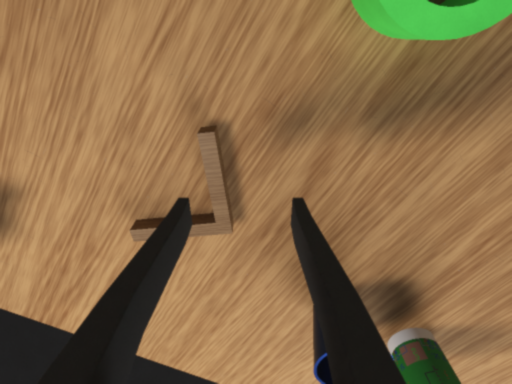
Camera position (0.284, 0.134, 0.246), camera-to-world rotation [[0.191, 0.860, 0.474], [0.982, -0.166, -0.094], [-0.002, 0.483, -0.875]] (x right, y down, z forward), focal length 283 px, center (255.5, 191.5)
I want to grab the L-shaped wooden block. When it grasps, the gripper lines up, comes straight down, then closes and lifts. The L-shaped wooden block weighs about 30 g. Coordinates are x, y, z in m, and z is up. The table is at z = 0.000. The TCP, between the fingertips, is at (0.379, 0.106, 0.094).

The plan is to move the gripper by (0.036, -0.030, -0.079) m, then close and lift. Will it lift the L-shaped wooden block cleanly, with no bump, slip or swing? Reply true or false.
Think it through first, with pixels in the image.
Open fingertips: (189, 202) and (256, 202)
Their height above the table: 0.014 m
Way in: clear.
The fingers overlap it by 0.004 m from their tips.
Width at the pads: 0.015 m
Once gripped, the pads press on it head-on.
Weight: about 30 g
Center of mass: (197, 204), 0.023 m horizontally from the middle of where it's gripped
The pads can hold that.
Answer: true
